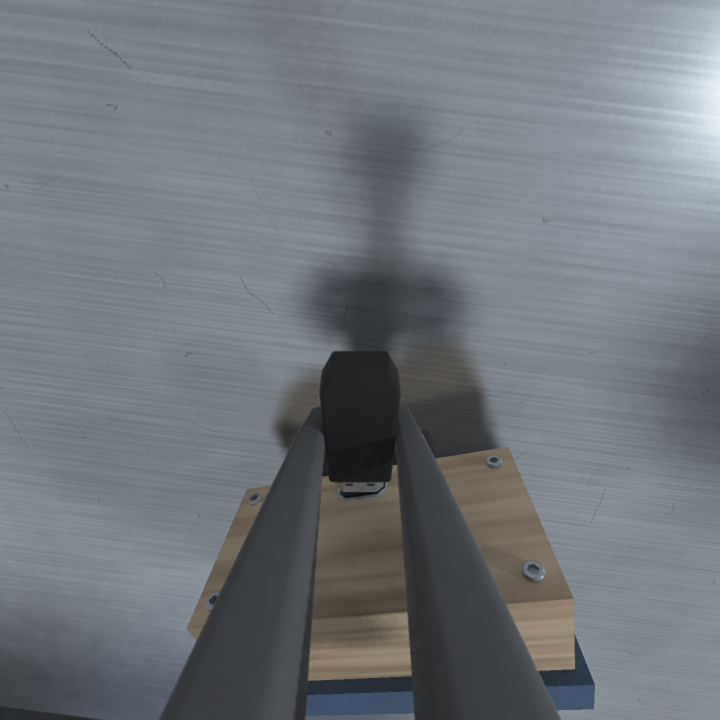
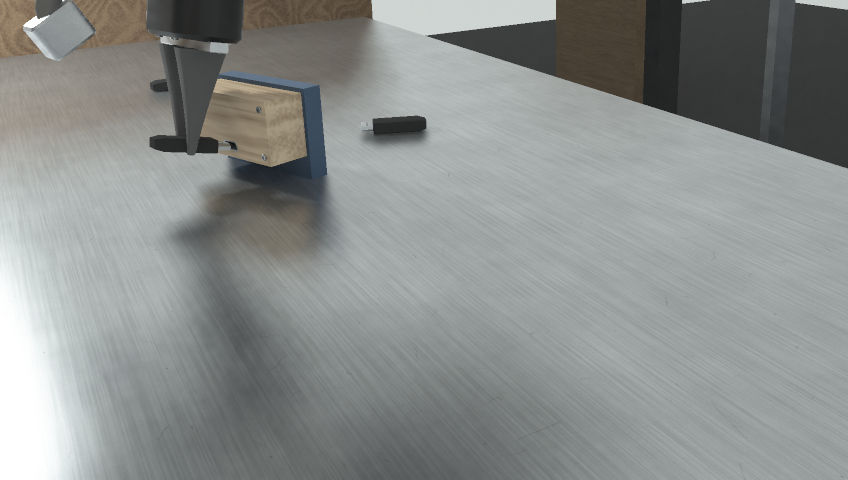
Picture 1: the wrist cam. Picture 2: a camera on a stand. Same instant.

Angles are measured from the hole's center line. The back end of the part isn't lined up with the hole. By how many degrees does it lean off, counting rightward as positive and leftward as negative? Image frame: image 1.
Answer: +11.1°
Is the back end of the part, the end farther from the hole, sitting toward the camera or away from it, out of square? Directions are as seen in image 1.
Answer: Toward the camera
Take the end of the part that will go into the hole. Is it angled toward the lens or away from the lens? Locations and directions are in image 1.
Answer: Away from the lens
